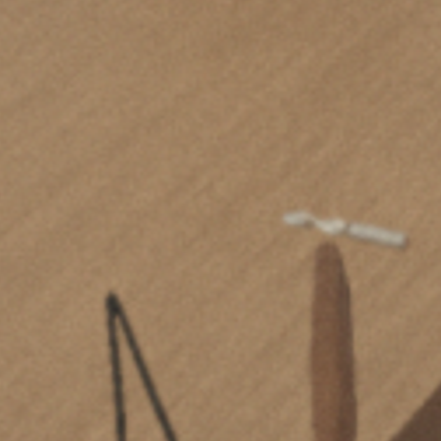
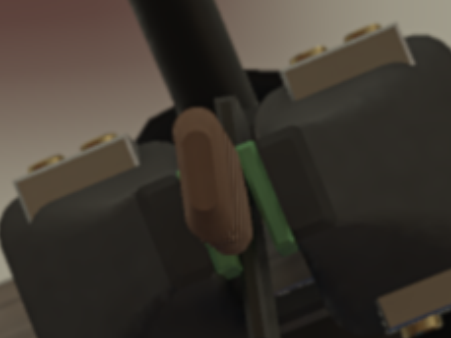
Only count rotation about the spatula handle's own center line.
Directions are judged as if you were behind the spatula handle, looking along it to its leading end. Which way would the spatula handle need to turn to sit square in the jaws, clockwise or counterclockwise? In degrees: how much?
14 deg clockwise
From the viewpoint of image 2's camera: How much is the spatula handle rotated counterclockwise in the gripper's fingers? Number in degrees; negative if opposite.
-14
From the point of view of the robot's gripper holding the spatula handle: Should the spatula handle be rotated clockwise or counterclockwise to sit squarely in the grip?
Clockwise
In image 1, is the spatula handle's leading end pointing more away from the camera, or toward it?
Away
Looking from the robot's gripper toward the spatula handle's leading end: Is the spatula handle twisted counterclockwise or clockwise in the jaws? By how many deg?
14 deg counterclockwise
